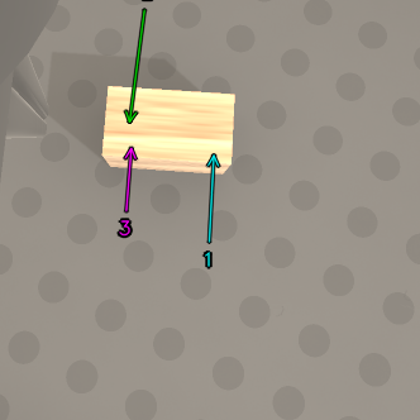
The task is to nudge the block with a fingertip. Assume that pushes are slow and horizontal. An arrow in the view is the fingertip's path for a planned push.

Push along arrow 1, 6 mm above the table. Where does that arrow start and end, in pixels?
From (209, 242) to (213, 155)

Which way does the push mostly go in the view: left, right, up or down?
up

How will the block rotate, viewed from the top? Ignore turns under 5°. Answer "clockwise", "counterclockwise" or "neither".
counterclockwise
